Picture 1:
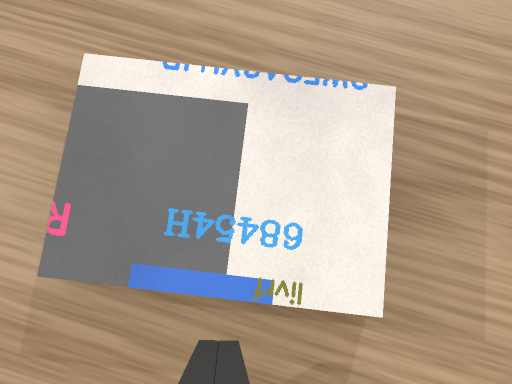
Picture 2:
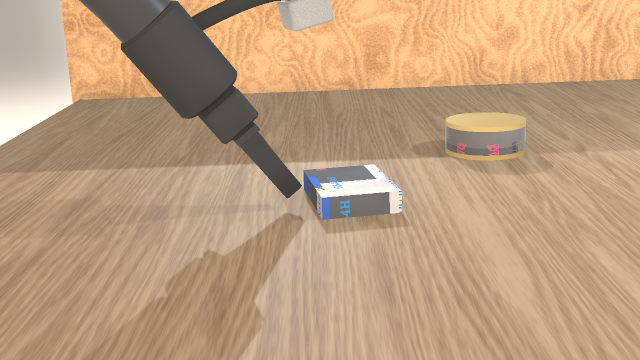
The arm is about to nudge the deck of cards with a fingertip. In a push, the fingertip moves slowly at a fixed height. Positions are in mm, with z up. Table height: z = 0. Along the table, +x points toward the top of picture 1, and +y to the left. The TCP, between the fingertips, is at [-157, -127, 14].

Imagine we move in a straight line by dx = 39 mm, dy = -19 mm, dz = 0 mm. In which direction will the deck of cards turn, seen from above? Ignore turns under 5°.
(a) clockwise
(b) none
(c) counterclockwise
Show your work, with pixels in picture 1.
The push goes from [219, 361] to [288, 222].
In picture 1, it goes mostly up.
The center of mass is at [226, 185]. Projected to the push's height, it's at [225, 181].
The push's line passes right of the center of mass.
Pushing up, right of the center of mass, turns it counterclockwise.
Answer: c

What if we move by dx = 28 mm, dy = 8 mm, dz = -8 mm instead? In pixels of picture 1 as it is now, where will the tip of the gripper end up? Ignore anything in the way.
[198, 260]

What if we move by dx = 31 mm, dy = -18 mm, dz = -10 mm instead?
[282, 250]
